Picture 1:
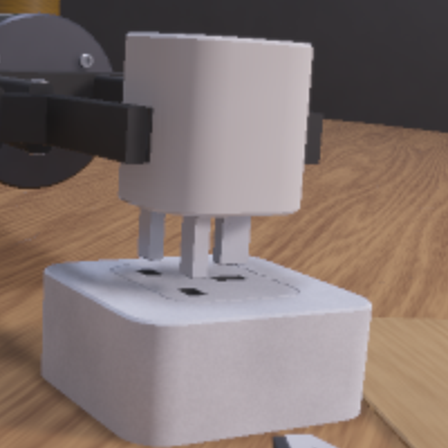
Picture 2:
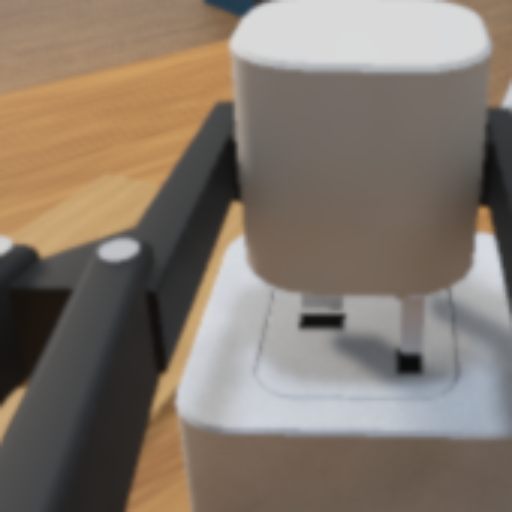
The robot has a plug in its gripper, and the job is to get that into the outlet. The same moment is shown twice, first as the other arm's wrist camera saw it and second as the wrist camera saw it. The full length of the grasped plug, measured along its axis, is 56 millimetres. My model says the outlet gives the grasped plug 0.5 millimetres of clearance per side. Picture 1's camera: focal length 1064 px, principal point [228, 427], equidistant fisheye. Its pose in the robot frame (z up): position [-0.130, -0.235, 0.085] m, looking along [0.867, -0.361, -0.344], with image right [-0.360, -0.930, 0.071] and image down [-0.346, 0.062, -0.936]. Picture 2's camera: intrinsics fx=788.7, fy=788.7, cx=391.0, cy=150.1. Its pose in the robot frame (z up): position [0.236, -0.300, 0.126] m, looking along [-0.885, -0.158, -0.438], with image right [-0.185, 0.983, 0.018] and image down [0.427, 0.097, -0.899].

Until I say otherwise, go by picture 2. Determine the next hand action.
It's lined up and straight, so slide it straight in.
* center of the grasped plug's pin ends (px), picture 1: [204, 265]
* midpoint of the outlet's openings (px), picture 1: [203, 279]
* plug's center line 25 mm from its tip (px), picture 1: [210, 165]
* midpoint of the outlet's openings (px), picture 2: [360, 322]
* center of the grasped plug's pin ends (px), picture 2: [361, 305]
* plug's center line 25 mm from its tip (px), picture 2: [362, 193]
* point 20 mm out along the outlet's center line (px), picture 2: [360, 235]
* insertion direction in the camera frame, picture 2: [-0.02, 0.90, 0.44]
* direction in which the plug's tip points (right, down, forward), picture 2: [-0.02, 0.90, 0.44]
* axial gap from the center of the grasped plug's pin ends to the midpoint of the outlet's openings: 3.8 mm
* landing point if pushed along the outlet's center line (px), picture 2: [361, 320]
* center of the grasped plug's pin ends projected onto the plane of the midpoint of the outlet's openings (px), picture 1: [203, 280]
